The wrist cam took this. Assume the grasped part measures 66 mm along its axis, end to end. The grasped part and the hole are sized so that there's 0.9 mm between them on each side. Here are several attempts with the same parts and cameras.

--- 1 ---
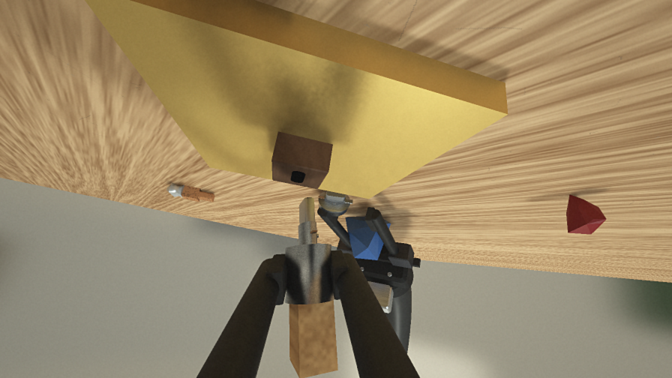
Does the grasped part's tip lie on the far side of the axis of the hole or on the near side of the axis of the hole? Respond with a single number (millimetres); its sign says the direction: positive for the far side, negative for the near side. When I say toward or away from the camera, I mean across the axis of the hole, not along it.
1.1
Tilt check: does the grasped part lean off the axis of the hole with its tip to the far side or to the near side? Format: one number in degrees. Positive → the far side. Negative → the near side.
3
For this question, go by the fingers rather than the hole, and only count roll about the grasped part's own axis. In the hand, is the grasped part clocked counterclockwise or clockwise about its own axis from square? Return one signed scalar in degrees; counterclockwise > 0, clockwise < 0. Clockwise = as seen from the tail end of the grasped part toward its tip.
-15
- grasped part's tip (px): (306, 201)

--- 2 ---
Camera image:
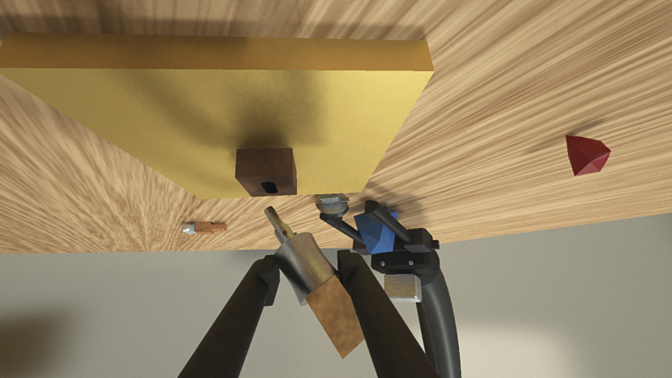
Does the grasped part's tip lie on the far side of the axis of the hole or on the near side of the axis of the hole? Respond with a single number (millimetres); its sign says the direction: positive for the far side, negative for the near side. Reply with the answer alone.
3.1
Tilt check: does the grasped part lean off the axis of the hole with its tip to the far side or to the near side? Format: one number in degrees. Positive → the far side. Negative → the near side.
19
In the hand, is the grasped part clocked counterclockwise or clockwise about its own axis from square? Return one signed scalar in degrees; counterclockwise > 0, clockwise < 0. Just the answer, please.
4
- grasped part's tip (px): (271, 214)

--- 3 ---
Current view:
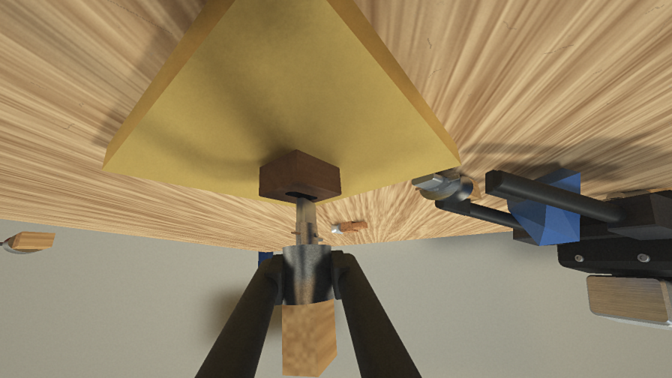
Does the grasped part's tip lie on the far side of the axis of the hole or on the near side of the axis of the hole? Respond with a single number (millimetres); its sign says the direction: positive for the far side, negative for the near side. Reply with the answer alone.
5.3
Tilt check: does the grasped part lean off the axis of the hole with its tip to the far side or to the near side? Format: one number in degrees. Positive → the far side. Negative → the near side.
0
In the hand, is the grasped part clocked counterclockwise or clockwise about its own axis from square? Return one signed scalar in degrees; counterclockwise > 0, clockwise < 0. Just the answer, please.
22
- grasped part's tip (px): (306, 201)

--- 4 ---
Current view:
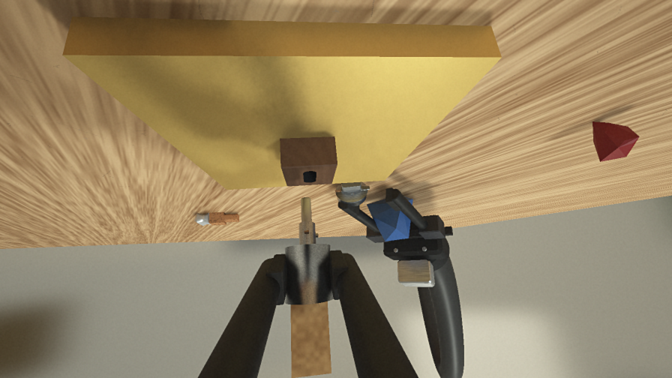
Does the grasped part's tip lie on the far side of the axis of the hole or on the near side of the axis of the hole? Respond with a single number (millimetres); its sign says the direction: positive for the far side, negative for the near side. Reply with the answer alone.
-0.1
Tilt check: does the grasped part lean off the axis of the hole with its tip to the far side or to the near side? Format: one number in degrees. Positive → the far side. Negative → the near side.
3
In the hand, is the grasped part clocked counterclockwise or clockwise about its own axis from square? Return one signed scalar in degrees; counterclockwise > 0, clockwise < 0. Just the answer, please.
0
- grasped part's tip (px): (306, 201)

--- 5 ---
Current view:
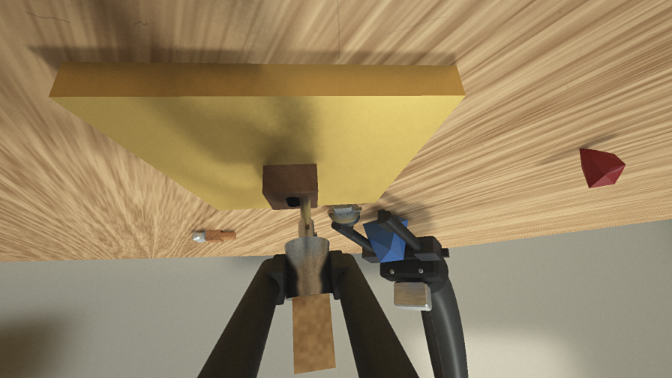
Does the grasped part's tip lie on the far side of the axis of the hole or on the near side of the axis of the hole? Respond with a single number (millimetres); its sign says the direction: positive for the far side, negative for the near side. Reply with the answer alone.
-2.0
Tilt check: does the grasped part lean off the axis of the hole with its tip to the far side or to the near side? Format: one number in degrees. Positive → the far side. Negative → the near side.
8
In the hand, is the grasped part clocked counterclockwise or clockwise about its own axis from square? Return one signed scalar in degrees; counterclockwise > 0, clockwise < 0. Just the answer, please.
-3
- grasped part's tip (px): (304, 203)

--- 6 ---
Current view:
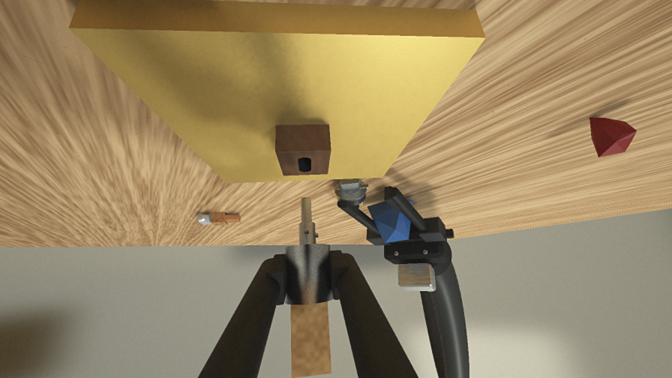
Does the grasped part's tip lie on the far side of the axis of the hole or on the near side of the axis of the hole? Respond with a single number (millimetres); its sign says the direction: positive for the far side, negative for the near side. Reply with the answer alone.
0.0
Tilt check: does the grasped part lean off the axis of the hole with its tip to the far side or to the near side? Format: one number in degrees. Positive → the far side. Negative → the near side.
0
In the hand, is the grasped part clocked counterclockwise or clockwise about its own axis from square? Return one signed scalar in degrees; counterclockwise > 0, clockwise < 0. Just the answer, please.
0
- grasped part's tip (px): (306, 201)
